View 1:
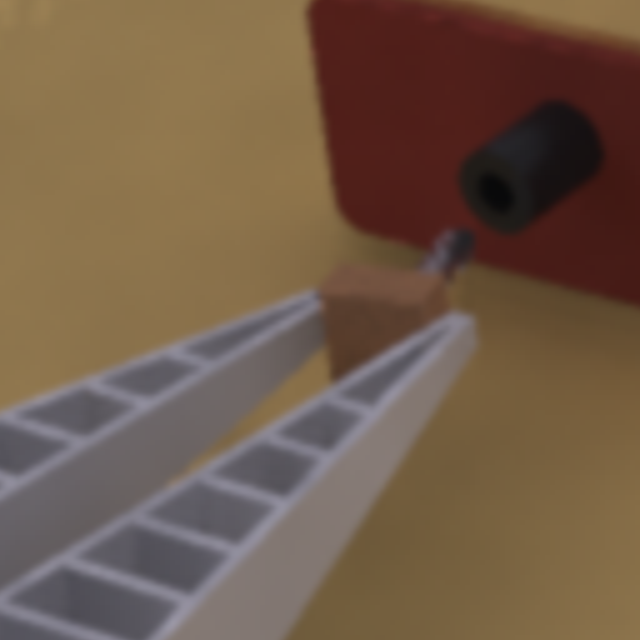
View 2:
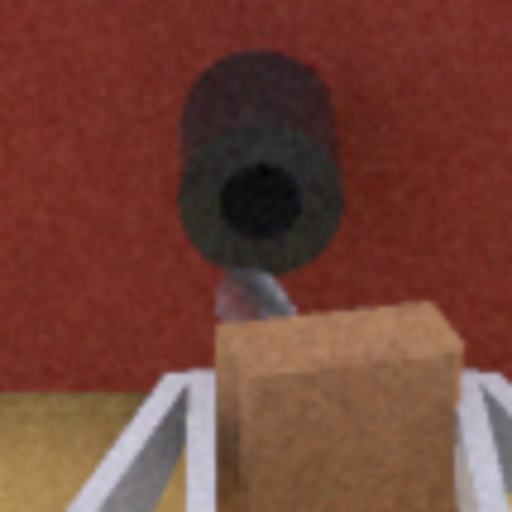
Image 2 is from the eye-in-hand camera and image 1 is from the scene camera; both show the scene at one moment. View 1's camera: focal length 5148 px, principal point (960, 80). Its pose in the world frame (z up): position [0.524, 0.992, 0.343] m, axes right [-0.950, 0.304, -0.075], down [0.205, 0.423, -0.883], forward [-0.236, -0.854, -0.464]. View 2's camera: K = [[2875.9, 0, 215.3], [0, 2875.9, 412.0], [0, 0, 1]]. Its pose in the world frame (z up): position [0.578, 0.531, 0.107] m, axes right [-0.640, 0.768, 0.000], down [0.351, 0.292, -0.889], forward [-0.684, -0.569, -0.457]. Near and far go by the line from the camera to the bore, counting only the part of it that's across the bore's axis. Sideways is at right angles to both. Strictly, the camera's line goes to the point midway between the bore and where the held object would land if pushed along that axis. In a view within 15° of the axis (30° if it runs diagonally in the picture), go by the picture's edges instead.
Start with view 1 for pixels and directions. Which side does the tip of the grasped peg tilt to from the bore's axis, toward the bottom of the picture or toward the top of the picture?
up
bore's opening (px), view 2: (261, 202)
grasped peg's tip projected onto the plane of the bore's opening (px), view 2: (238, 256)
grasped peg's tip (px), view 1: (465, 237)
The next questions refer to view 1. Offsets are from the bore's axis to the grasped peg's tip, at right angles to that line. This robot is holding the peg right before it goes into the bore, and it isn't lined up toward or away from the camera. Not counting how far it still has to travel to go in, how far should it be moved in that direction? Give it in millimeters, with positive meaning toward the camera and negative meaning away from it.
+4.0 mm
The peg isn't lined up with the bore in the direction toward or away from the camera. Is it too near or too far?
Too far
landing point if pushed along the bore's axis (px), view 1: (489, 219)
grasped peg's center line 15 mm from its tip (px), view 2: (295, 373)
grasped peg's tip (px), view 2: (238, 285)
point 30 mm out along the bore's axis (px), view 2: (267, 387)
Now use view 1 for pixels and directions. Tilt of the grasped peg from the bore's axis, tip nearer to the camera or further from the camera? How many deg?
12 deg further
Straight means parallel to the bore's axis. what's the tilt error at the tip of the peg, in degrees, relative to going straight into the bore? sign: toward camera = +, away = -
-12°
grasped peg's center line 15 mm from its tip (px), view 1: (419, 293)
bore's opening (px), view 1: (495, 193)
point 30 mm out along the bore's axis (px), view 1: (351, 299)
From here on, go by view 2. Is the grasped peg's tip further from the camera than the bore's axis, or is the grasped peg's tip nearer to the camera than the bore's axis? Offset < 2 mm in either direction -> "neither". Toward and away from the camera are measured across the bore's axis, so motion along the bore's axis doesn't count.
further
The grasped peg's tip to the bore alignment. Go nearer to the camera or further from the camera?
nearer
